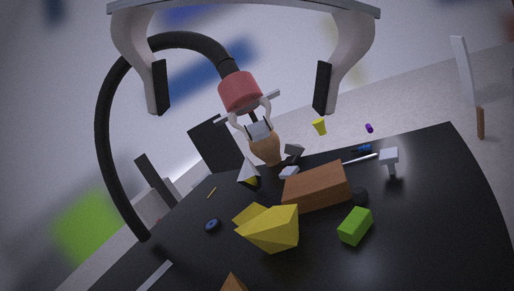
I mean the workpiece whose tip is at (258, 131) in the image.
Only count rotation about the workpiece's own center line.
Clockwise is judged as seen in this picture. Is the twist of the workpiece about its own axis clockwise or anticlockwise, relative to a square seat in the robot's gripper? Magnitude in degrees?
Clockwise, 5.6 degrees

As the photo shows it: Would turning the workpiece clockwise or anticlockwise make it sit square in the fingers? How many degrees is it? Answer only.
Anticlockwise, 5.6 degrees
